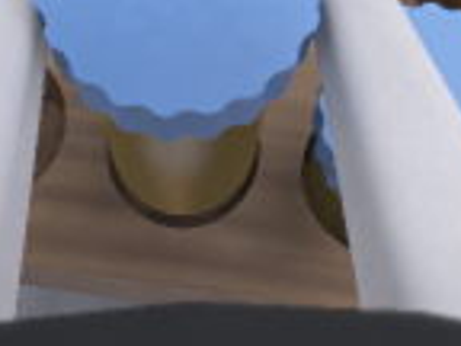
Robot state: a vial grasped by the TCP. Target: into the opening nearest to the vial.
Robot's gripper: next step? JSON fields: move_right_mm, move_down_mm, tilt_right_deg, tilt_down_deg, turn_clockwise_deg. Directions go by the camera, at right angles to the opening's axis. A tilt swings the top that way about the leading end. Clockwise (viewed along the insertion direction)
{"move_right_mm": -0.2, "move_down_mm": -0.8, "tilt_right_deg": 0, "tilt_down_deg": 0, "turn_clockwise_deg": 0}
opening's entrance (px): (183, 147)
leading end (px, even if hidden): (183, 141)
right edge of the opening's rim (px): (260, 147)
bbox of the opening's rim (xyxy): [105, 68, 260, 228]
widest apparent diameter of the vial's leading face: 132 px
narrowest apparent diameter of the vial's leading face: 127 px
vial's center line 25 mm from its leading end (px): (182, 112)
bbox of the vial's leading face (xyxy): [119, 76, 247, 208]
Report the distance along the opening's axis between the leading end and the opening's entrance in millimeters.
Unclear from nearly end-on: about 0 to 24 mm. A side view would help.
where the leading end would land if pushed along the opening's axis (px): (184, 152)
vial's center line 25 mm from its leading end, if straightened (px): (181, 112)
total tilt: 0.4°
